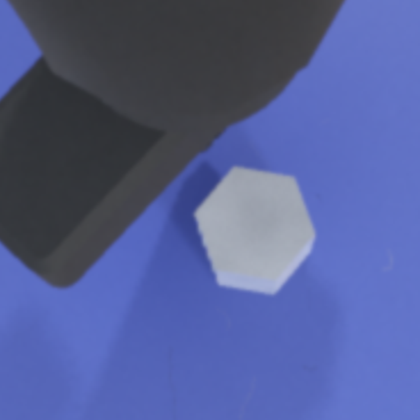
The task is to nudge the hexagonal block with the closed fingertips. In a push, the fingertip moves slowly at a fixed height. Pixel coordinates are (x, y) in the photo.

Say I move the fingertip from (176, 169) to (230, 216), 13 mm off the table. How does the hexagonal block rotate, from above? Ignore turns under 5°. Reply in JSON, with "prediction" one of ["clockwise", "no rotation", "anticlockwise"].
{"prediction": "no rotation"}
